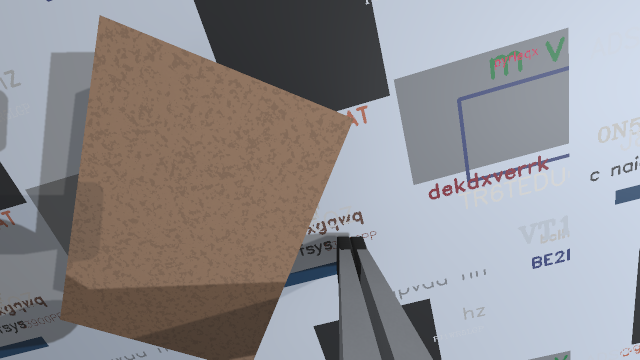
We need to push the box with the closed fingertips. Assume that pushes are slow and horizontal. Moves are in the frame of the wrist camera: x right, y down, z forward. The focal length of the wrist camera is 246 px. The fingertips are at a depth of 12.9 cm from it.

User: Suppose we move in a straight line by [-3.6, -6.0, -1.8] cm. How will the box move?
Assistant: It slides, and turns counterclockwise by about 30° (seen from above).

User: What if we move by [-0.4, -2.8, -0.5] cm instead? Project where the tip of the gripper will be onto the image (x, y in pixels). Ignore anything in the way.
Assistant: [342, 199]
